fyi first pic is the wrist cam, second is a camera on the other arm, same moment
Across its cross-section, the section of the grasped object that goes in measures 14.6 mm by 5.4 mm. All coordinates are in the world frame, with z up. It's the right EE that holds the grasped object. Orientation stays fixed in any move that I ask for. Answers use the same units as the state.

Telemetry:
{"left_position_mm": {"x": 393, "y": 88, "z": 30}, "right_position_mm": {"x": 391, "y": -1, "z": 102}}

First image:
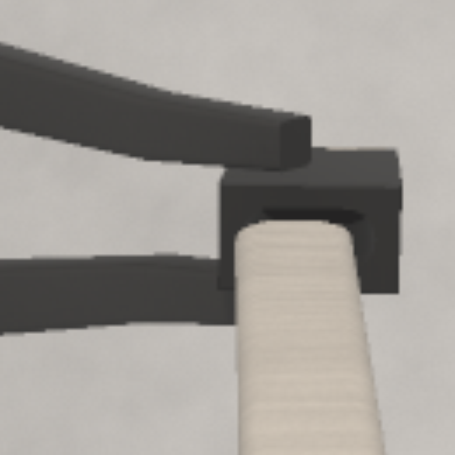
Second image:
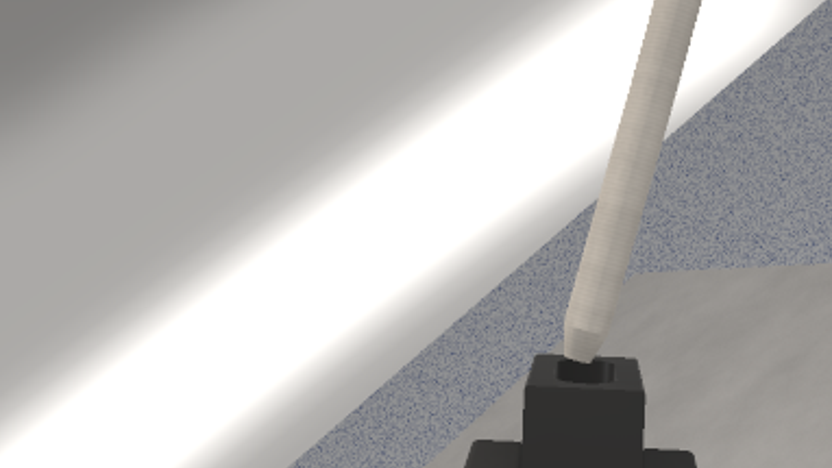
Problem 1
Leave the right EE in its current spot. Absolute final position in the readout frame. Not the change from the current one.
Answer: {"x": 391, "y": -1, "z": 102}
